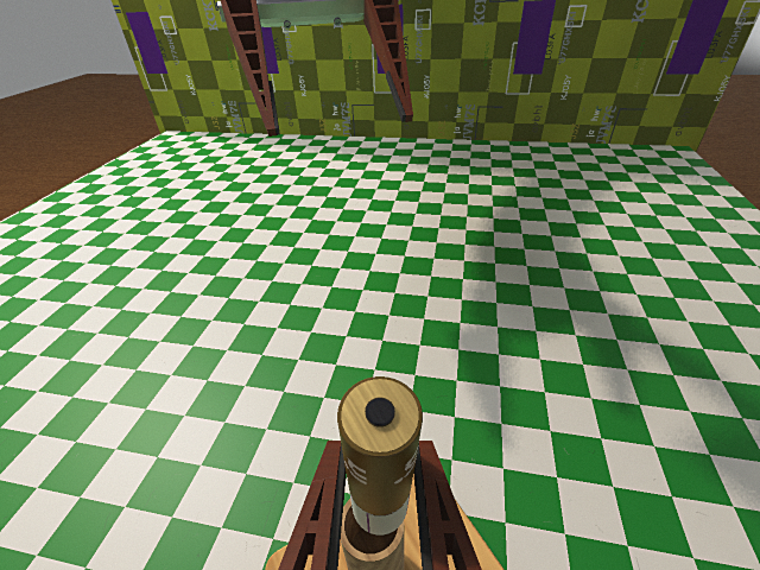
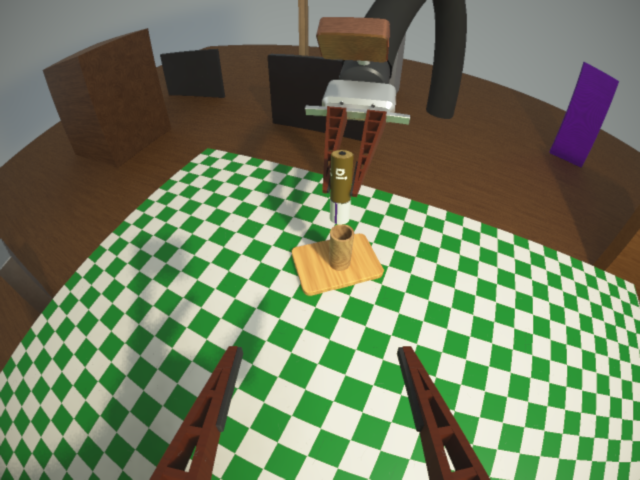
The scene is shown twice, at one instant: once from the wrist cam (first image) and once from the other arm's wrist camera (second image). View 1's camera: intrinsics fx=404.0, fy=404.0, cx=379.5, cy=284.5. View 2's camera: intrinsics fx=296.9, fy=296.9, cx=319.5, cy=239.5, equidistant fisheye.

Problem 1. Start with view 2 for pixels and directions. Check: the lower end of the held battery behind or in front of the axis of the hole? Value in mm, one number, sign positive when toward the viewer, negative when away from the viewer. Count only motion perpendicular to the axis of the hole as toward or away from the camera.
-1
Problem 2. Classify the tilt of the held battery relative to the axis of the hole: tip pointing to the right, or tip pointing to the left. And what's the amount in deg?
right, 1.2°
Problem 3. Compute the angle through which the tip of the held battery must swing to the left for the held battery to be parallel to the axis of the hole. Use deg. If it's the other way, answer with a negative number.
1.2
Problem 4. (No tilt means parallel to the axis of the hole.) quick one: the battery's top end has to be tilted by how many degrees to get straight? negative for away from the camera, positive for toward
+8.1°
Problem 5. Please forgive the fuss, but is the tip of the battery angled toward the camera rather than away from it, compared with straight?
Yes
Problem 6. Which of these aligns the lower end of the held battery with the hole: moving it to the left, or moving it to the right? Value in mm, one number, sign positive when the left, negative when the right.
-4
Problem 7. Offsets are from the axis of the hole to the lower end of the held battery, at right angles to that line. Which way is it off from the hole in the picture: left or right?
Left
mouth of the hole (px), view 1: x=371, y=523
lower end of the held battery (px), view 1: x=380, y=503
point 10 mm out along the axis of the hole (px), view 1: x=369, y=511
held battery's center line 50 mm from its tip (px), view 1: x=380, y=441
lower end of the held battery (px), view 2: x=339, y=218
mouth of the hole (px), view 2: x=342, y=232
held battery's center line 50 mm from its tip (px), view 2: x=341, y=170
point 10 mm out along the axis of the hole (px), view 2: x=342, y=225
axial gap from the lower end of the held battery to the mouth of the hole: 17 mm
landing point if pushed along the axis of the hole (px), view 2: x=338, y=231
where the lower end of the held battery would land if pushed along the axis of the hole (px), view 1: x=381, y=524
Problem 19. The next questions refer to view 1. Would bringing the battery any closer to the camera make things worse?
Yes
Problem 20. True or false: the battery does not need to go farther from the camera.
False
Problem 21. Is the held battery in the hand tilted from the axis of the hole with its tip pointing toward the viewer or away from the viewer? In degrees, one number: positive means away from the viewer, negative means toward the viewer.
8.1
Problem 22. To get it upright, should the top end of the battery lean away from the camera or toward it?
away
